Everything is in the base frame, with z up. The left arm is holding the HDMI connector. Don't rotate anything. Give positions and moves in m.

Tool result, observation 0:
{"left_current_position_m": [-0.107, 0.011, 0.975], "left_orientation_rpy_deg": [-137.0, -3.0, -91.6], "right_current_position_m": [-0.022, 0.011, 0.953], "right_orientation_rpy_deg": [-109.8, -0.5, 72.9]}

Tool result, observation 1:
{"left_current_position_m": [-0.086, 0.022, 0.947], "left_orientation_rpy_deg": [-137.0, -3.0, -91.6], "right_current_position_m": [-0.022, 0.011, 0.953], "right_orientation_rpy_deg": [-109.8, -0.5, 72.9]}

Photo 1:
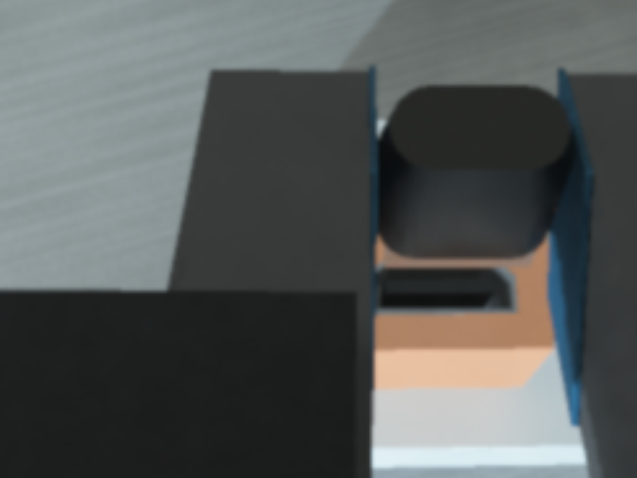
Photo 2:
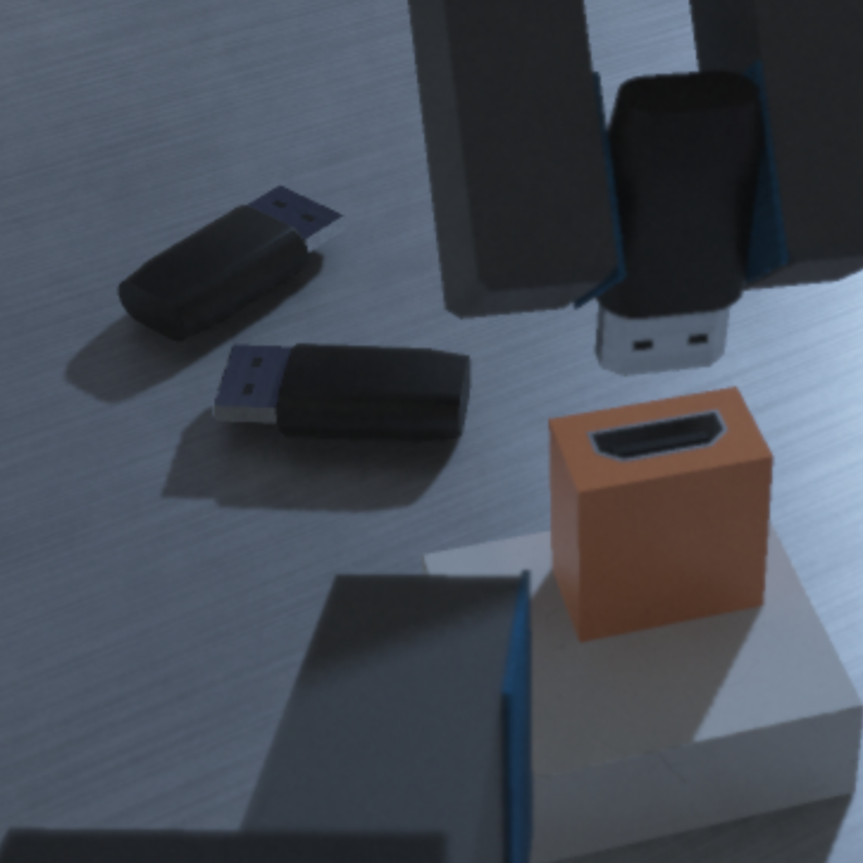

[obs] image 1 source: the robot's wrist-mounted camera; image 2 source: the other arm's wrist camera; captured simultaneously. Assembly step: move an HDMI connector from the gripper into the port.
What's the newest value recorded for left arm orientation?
[-137.0, -3.0, -91.6]
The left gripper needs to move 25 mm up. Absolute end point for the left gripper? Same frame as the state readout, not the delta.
[-0.086, 0.022, 0.972]
